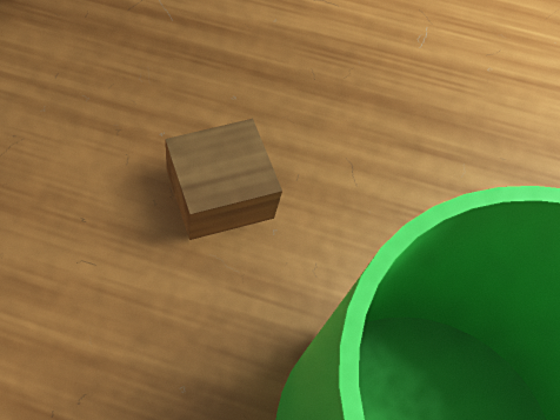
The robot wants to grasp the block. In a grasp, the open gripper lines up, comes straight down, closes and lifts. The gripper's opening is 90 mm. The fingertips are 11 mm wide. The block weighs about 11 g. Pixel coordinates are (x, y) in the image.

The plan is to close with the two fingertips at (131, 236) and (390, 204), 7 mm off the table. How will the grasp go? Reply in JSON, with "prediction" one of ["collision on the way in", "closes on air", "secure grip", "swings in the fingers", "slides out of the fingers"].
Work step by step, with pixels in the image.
Way in: clear.
The fingers overlap it by 12 mm from their tips.
They meet a corner or a slope.
That's too steep for friction to hold.
Answer: {"prediction": "slides out of the fingers"}
